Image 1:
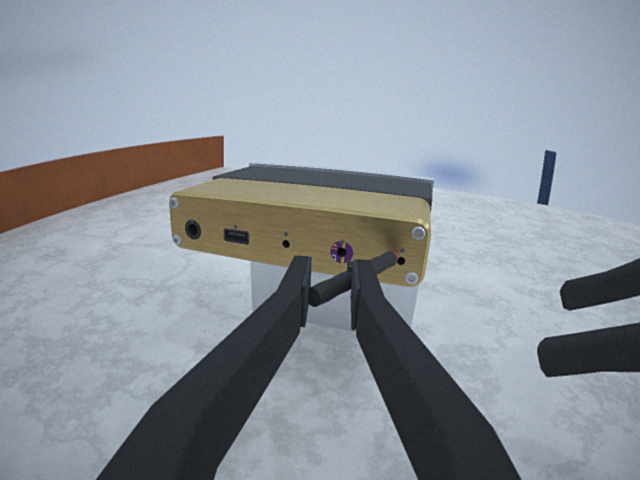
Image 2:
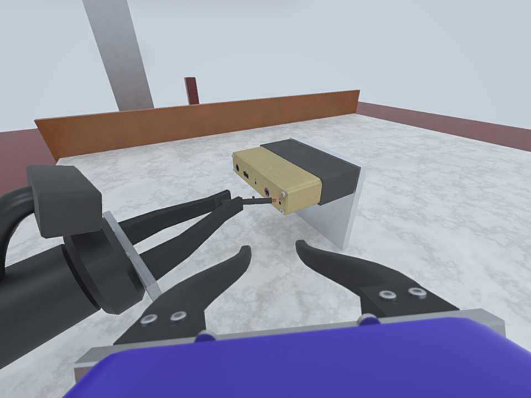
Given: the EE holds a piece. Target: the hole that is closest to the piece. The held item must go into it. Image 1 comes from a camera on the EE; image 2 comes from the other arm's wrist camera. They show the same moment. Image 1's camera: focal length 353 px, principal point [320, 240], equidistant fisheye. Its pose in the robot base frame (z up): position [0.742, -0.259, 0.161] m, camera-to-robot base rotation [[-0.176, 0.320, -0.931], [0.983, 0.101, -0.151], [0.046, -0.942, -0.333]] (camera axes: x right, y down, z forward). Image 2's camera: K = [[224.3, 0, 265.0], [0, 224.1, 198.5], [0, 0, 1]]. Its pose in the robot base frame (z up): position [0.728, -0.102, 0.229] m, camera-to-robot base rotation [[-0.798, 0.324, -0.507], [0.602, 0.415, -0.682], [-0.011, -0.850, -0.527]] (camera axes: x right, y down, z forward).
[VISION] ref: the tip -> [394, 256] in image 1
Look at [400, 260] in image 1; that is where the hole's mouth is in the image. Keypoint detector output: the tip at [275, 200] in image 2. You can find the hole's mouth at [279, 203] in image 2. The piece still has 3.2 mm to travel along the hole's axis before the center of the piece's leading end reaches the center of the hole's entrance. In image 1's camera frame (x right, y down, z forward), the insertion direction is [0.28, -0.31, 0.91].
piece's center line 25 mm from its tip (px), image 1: [363, 272]
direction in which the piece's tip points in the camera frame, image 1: [0.61, -0.18, 0.77]
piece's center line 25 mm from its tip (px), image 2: [251, 201]
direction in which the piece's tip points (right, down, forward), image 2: [0.99, -0.05, 0.16]
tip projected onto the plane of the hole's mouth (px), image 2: [278, 199]
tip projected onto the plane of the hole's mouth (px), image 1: [395, 253]
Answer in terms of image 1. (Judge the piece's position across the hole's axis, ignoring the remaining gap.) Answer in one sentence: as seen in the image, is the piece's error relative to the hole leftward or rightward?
Its error is leftward.
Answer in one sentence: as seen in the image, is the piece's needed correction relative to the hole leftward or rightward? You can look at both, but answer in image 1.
Its needed correction is rightward.
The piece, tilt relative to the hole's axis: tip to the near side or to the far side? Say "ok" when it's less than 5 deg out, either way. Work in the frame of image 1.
ok
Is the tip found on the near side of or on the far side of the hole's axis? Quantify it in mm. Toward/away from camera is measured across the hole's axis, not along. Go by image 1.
near side, 2.7 mm
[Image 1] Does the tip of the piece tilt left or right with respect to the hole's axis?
right
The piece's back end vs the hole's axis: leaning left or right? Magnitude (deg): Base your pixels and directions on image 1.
left, 21.6 deg
